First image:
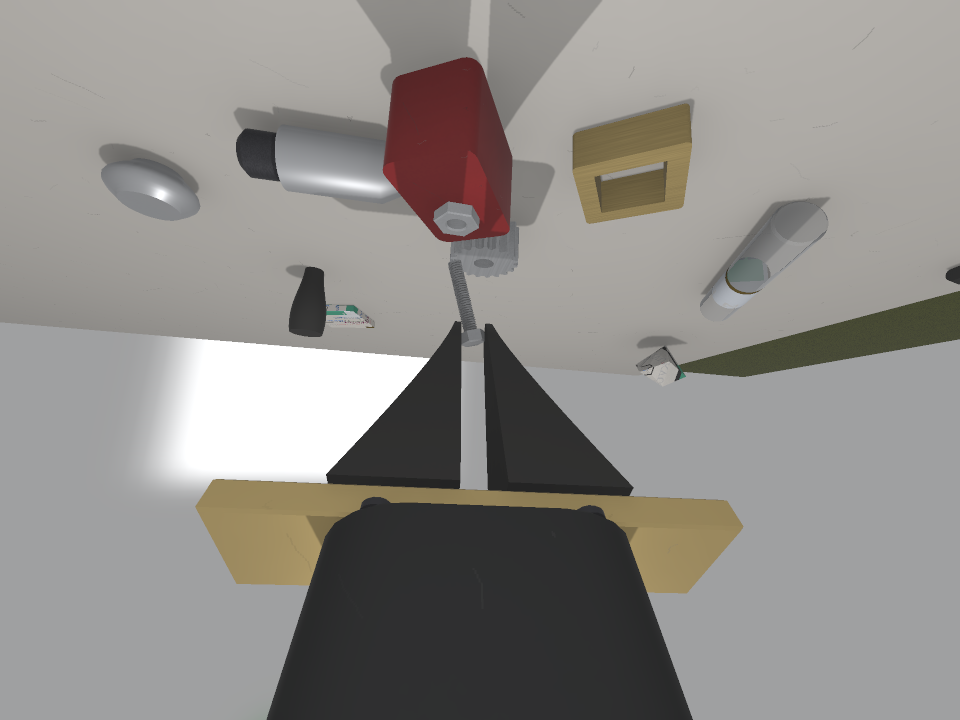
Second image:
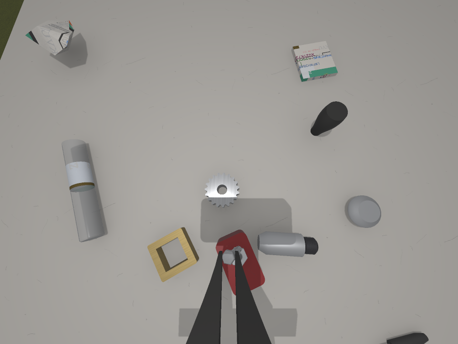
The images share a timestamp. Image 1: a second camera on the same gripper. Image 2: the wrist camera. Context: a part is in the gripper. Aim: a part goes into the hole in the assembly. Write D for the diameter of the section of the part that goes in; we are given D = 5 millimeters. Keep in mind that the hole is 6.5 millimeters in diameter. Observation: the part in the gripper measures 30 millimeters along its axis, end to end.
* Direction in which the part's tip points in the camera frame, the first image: [-0.23, -0.96, 0.16]
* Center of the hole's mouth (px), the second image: (238, 257)
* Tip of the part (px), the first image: (454, 262)
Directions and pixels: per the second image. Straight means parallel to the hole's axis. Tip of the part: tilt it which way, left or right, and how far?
16° to the left
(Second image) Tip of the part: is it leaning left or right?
Right.
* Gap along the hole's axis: 10 mm
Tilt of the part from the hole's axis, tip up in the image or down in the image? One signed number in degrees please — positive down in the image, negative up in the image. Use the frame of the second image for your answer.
0
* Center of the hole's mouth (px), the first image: (456, 225)
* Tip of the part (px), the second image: (238, 249)
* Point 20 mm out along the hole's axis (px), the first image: (452, 281)
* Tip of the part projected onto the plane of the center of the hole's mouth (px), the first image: (456, 237)
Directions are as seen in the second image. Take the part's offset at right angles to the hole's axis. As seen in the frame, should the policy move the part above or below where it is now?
Below
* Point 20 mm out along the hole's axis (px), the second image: (239, 263)
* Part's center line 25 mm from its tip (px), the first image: (470, 329)
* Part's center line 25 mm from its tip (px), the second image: (229, 256)
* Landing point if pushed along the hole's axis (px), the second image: (238, 246)
